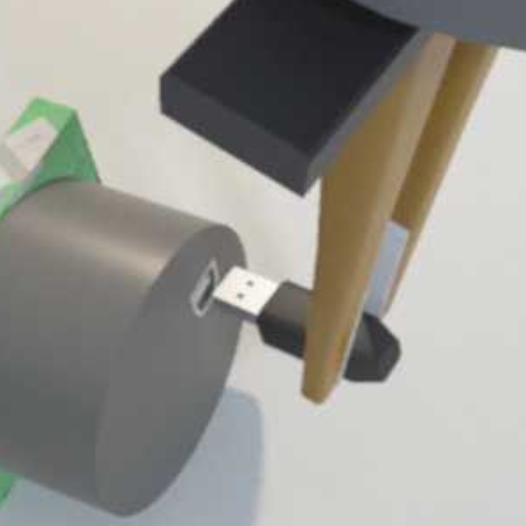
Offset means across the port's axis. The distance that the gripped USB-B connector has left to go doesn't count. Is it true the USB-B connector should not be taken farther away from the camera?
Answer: No

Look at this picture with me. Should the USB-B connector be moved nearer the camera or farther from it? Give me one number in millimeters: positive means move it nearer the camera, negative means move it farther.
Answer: -2.7 mm

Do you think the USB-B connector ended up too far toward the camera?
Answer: Yes

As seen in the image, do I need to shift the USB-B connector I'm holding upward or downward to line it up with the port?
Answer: downward

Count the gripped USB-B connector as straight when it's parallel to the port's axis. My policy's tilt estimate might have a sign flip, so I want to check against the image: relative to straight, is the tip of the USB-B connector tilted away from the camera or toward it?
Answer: The tip is tilted away from the camera.

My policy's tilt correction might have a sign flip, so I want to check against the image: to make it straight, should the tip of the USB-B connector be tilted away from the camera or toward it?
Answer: The tip should be tilted toward the camera.

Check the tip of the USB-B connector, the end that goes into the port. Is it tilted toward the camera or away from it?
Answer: Away from it

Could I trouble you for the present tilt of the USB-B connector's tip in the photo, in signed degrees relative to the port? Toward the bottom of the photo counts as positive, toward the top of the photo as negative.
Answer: -4°

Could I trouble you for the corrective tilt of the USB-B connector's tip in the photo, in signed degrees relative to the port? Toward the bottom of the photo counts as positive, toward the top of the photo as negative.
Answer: +4°
